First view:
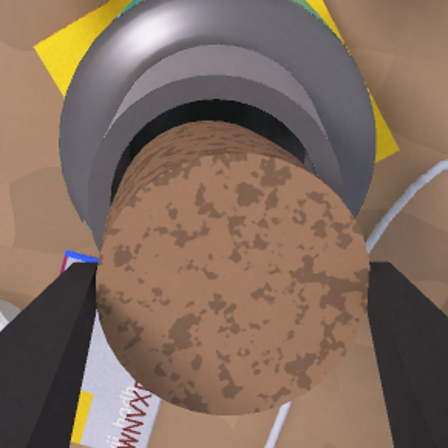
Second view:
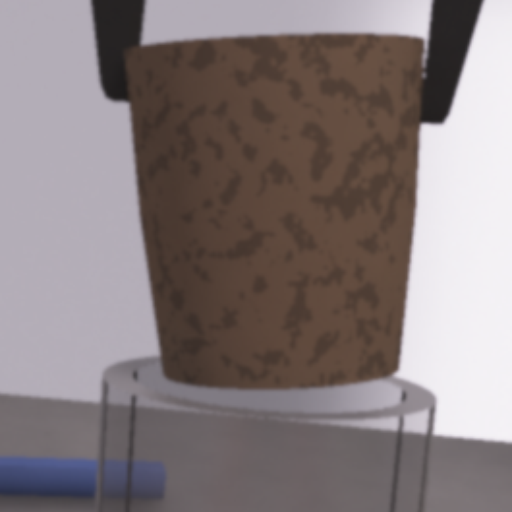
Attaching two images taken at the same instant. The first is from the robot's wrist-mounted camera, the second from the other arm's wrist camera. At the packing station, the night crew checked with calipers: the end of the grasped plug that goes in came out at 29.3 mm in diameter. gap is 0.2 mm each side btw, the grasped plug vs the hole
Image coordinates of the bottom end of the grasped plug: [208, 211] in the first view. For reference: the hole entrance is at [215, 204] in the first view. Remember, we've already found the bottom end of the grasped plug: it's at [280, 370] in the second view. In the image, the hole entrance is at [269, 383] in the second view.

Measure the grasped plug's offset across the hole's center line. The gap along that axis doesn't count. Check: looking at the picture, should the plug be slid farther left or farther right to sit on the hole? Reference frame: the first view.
Farther right
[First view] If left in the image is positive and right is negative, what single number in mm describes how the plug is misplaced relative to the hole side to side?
+1 mm
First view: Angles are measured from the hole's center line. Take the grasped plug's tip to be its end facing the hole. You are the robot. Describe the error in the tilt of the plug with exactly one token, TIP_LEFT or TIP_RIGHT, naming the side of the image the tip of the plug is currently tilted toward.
TIP_LEFT
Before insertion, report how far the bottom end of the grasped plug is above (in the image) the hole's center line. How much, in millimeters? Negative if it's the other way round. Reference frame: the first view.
-1
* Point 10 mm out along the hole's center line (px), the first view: [215, 223]
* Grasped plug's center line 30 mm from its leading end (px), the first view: [231, 279]
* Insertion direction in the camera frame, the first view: [0.00, -0.34, 0.94]
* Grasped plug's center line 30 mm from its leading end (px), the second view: [274, 84]
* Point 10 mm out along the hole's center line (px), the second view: [276, 291]
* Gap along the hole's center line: 1 mm
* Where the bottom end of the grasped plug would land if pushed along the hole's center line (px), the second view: [279, 383]
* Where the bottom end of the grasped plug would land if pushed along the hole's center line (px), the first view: [208, 209]
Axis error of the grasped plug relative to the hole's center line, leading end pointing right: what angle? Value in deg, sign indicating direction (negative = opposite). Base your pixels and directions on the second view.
6
